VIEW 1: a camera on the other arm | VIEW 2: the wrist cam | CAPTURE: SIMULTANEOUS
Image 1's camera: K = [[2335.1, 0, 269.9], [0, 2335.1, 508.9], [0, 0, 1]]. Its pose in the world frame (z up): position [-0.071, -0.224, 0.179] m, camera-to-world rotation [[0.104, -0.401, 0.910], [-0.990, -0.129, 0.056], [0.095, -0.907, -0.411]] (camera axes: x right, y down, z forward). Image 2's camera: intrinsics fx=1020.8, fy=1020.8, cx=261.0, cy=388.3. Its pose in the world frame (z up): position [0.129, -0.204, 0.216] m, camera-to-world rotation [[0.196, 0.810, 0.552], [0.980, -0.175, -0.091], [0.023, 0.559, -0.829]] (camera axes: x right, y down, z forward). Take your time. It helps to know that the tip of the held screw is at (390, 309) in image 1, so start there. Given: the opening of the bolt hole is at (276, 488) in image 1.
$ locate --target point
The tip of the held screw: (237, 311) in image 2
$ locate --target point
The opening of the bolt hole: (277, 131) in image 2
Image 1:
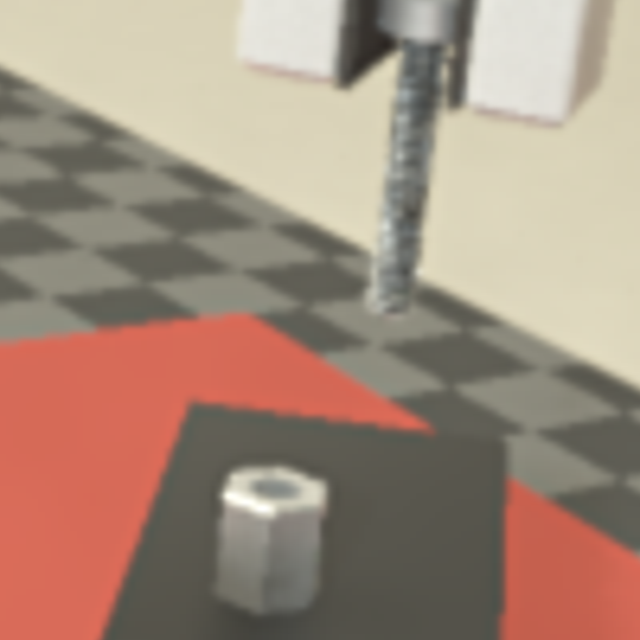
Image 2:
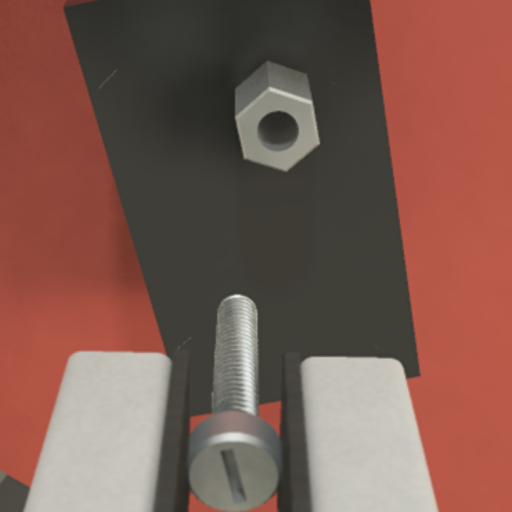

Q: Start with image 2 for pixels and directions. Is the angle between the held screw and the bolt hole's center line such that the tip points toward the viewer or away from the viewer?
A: away
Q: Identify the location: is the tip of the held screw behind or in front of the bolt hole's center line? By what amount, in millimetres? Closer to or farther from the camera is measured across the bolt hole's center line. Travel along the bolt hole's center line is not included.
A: behind, 20.9 mm
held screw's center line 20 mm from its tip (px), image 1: (410, 153)
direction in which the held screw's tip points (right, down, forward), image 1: [-0.10, 0.89, 0.44]
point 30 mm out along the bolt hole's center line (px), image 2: (286, 214)
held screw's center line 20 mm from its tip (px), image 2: (235, 383)
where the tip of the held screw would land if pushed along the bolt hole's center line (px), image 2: (237, 258)
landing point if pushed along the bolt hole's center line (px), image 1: (374, 438)
